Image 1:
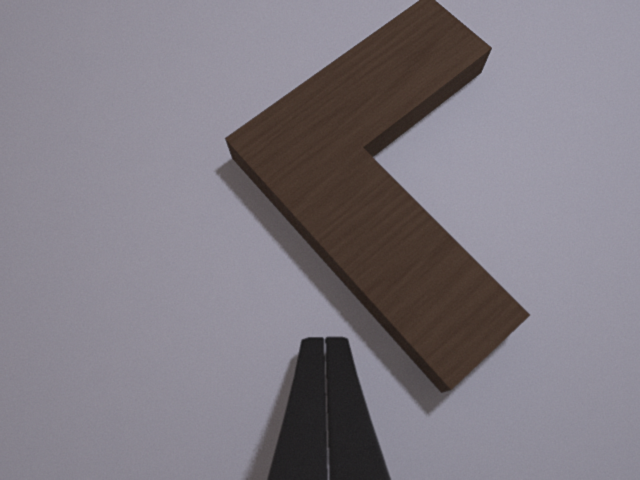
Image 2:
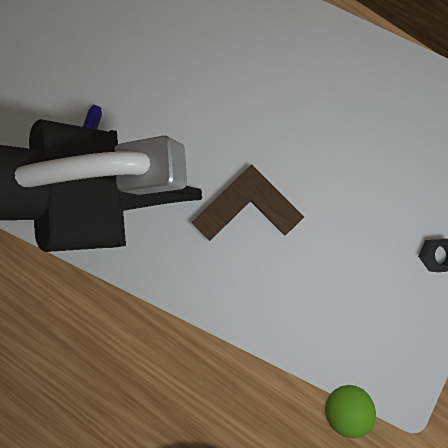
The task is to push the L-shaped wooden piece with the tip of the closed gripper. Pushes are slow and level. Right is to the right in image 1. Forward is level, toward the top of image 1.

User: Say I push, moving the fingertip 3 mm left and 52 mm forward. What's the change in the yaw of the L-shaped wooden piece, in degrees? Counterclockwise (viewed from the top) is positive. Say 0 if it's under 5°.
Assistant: -9
